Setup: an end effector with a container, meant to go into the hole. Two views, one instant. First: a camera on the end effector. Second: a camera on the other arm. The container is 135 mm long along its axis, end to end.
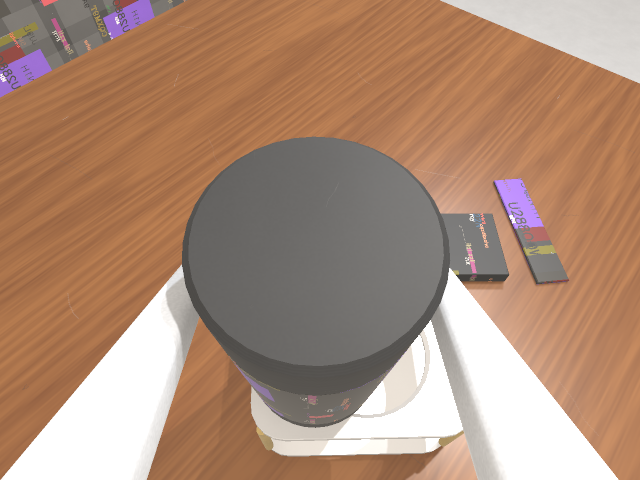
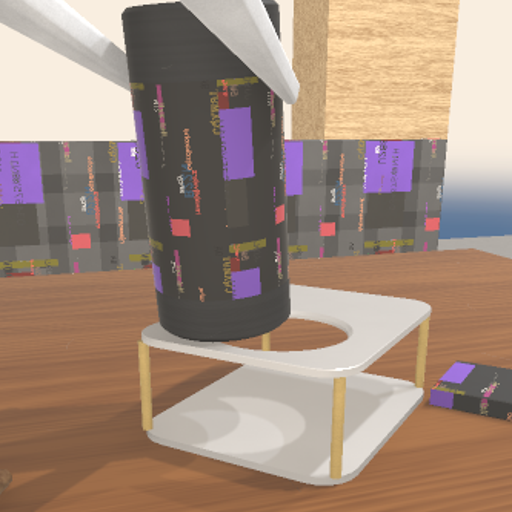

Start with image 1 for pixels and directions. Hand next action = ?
Swing the container's rear end 7° further from the camera, pivoting on its bottom. Shift the container 23.8 mm to the right and 12.1 mm further from the camera. Then guide it straight in.
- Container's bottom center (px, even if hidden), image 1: (314, 360)
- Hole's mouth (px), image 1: (363, 348)
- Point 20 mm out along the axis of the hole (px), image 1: (367, 333)
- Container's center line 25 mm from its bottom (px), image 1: (314, 349)
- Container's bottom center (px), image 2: (225, 317)
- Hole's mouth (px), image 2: (279, 328)
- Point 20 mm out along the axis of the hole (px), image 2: (280, 287)
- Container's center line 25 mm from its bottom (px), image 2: (221, 268)
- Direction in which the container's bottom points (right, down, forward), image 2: [0.06, 0.91, 0.42]
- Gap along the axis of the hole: 3.6 mm
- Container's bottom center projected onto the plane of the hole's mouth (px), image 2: (225, 324)
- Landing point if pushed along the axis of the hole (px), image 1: (314, 363)

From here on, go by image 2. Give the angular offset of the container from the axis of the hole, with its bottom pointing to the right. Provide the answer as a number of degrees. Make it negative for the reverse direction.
3
